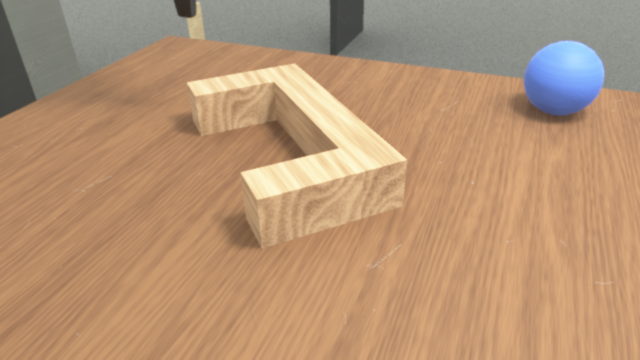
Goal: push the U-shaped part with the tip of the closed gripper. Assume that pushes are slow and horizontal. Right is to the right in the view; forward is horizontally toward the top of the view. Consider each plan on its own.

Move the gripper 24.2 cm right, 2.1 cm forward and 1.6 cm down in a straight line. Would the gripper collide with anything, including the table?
No

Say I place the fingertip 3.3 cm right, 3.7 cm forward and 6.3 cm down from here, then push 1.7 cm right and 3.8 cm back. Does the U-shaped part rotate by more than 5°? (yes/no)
no

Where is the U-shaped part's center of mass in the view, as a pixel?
(297, 133)

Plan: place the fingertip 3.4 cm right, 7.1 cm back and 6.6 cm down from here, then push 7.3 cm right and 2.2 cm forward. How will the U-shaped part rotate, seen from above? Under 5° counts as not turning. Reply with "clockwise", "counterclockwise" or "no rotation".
clockwise

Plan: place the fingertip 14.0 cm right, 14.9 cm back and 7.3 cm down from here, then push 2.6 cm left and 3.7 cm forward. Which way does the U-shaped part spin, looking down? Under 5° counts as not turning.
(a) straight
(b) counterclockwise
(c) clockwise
a

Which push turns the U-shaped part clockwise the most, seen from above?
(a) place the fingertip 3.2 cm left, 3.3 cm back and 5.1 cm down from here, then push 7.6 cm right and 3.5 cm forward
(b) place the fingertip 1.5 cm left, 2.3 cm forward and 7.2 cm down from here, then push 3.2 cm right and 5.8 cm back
(a)
